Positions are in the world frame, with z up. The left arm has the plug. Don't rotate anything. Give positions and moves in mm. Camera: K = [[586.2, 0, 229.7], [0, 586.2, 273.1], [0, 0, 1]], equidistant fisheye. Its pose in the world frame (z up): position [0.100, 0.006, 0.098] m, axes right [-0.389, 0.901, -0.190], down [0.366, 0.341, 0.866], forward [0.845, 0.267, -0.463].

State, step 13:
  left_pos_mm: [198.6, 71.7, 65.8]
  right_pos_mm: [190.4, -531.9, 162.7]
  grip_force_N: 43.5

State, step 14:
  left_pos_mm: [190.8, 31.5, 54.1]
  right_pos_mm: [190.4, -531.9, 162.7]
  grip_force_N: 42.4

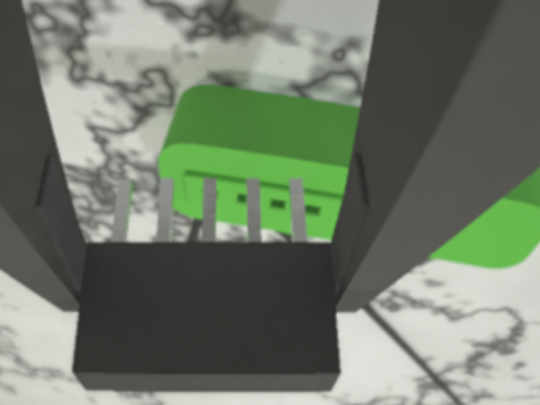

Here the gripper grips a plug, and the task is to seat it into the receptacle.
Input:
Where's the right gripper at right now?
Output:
[190.4, -531.9, 162.7]

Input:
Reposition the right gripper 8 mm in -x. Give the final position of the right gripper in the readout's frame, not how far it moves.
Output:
[182.4, -531.9, 162.7]

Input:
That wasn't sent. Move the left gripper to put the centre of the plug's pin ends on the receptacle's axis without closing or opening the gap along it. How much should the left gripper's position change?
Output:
[16.1, 20.4, 0.0]

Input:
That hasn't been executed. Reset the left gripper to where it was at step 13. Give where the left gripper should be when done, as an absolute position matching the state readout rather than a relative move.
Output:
[198.6, 71.7, 65.8]
